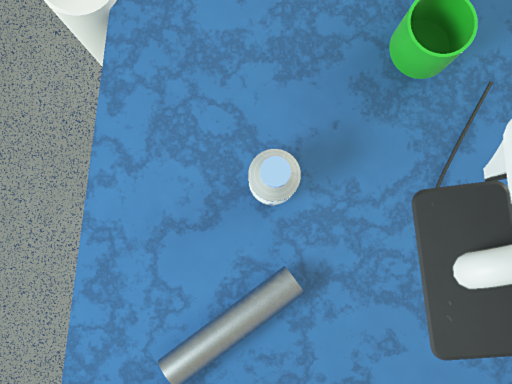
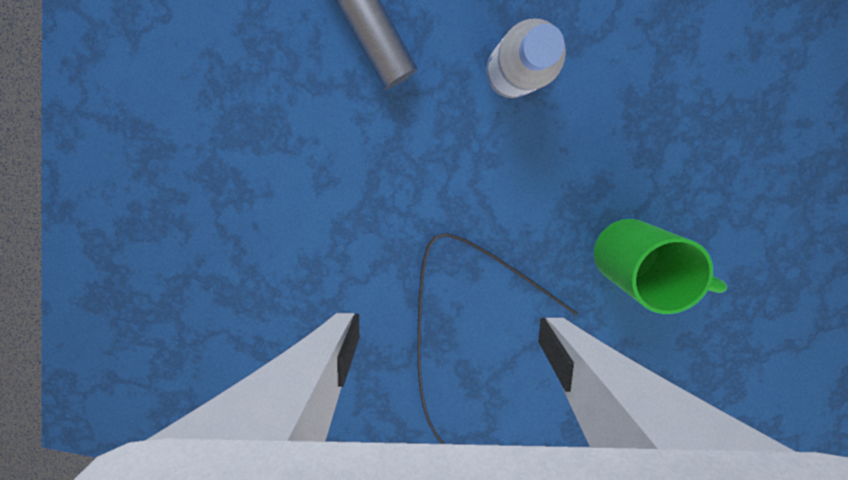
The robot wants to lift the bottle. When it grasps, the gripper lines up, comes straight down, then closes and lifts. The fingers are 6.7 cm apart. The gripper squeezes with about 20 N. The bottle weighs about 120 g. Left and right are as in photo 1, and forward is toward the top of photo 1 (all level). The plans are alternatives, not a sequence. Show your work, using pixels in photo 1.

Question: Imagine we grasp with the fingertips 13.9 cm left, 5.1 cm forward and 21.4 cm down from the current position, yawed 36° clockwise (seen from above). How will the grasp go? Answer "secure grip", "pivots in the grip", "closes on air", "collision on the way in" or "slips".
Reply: Open fingertips: [256, 212] and [291, 153]
Their height above the table: 6.3 cm
Way in: clear.
The fingers overlap it by 4.3 cm from their tips.
Width at the pads: 4.9 cm
Once gripped, the pads press on it head-on.
Weight: about 120 g
Center of mass: [273, 177], 0.3 cm horizontally from the middle of where it's gripped
The pads can hold that.
Answer: secure grip

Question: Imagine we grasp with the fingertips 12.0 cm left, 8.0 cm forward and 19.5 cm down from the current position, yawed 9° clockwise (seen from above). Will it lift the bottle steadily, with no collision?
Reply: Open fingertips: [292, 186] and [296, 116]
Their height above the table: 8.1 cm
Way in: a finger hits the bottle at [287, 185].
Answer: No.
